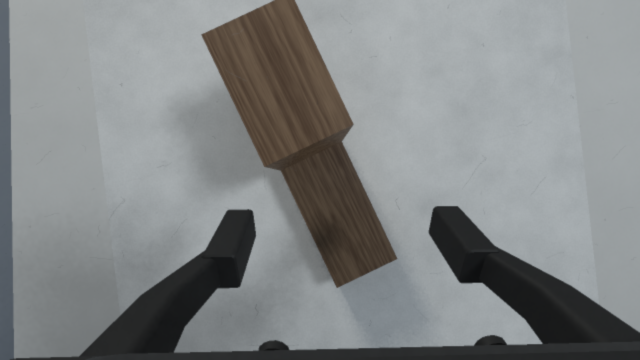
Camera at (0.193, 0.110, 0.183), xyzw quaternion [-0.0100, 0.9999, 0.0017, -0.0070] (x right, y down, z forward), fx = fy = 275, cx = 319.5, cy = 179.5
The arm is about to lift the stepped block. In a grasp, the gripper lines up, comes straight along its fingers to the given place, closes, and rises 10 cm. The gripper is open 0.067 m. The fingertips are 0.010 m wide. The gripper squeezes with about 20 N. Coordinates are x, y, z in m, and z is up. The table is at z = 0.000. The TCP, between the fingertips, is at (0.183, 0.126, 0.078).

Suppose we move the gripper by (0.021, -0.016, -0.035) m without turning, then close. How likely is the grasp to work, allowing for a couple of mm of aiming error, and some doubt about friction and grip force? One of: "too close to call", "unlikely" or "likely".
unlikely

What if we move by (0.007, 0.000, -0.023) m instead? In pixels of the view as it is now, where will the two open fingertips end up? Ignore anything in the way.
(251, 215) and (395, 212)

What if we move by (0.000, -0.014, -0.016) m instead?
(263, 186) and (416, 183)

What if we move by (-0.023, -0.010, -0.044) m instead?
(316, 192) and (438, 190)

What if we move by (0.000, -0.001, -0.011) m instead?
(260, 217) and (419, 214)
